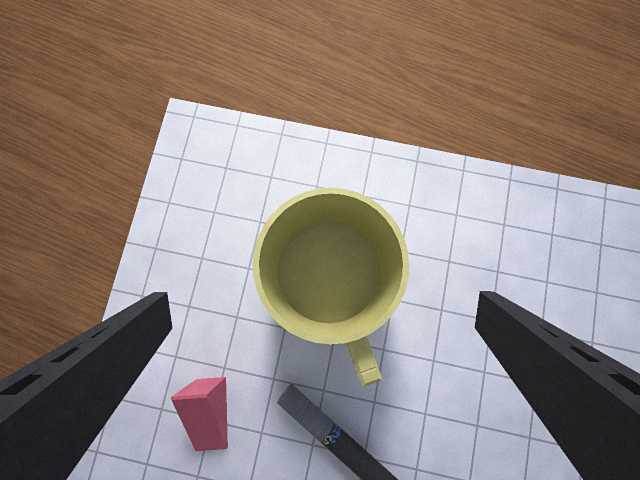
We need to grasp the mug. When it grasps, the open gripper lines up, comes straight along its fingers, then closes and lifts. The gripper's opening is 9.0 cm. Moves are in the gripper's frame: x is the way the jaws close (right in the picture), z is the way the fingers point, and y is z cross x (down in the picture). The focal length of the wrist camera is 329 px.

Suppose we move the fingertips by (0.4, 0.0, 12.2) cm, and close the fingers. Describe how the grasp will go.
It's held firmly, and lifts cleanly.

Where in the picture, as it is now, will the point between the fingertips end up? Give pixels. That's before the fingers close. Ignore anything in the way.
(328, 219)
